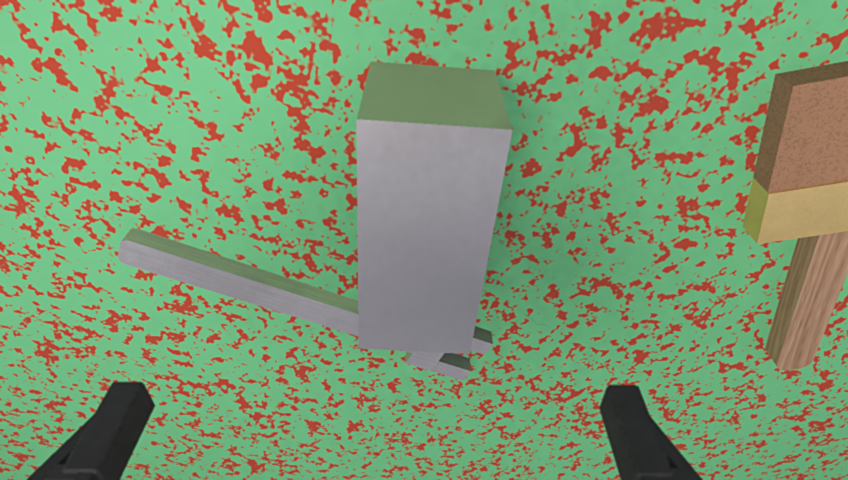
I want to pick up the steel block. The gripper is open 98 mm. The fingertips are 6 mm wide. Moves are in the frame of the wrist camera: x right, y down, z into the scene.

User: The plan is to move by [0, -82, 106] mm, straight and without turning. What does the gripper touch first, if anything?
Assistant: The table
